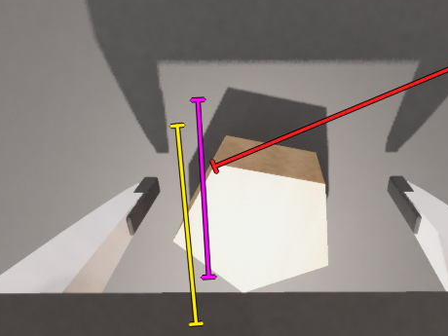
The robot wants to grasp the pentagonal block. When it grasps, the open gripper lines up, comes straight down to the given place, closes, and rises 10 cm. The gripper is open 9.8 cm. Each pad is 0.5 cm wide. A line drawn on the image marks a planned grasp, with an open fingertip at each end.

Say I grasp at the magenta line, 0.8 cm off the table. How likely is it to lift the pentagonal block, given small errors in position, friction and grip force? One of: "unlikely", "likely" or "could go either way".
unlikely
